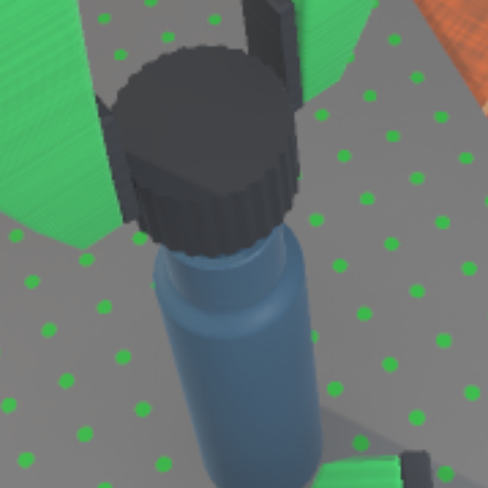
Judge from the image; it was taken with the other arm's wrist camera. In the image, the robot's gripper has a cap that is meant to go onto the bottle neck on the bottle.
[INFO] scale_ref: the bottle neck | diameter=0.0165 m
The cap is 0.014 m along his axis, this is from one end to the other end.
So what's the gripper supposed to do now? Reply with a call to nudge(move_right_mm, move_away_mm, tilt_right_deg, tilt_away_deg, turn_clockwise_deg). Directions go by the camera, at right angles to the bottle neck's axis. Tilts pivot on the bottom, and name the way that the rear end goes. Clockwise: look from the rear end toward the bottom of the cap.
nudge(0.0, -0.1, 0, 0, 0)
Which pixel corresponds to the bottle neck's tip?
(218, 213)
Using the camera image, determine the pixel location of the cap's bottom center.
(211, 178)
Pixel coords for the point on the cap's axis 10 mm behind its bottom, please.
(203, 135)
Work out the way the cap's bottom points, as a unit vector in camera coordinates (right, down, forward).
[0.05, 0.64, 0.77]
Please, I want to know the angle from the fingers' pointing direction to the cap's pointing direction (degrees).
0°
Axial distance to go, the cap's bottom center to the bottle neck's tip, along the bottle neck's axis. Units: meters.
0.009 m
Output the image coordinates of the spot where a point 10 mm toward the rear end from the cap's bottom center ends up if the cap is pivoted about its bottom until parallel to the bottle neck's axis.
(203, 135)
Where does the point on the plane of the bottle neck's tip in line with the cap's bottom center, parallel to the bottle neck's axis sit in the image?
(218, 212)
